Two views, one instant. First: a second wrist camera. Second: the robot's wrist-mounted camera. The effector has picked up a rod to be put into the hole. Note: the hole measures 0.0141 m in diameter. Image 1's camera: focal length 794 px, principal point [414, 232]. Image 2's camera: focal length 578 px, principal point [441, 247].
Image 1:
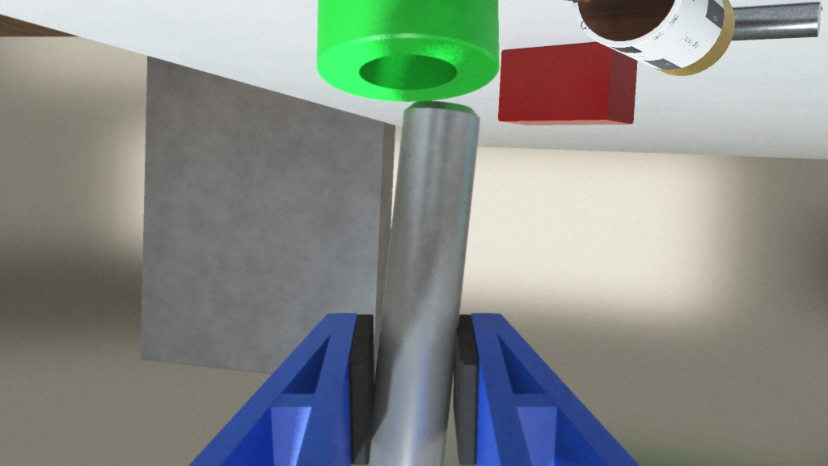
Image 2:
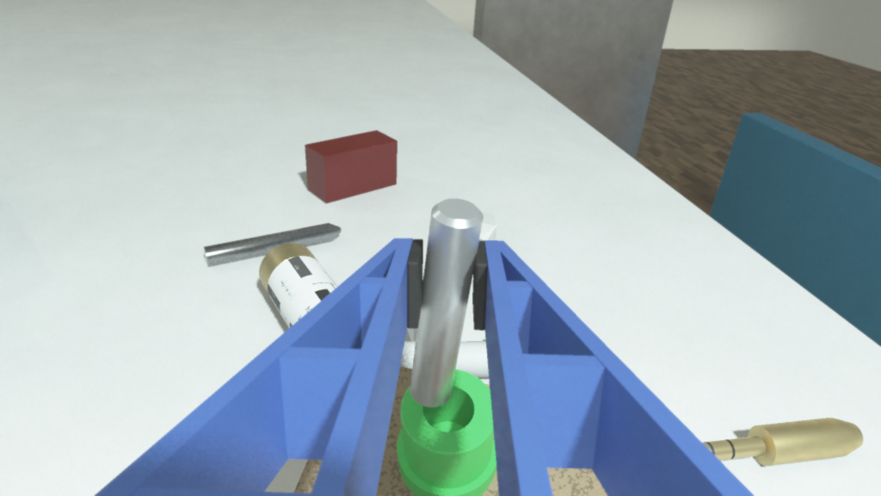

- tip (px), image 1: [443, 106]
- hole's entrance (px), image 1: [407, 73]
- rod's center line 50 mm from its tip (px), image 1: [406, 452]
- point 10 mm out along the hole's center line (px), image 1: [407, 140]
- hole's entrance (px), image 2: [448, 408]
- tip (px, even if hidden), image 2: [430, 393]
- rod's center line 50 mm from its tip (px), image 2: [453, 239]
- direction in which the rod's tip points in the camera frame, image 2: [-0.11, 0.82, 0.57]
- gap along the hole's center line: 4.5 mm
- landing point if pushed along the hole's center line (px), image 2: [430, 402]
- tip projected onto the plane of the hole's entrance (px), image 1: [442, 77]

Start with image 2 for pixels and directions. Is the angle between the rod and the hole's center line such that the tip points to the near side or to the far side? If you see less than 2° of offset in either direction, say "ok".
near side

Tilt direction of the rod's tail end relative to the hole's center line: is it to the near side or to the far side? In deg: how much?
far side, 9°

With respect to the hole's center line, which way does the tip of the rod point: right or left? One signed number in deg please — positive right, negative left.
-6

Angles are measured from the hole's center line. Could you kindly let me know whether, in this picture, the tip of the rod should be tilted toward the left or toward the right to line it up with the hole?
The tip should be tilted toward the right.

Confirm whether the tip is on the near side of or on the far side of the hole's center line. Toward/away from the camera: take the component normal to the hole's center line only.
far side
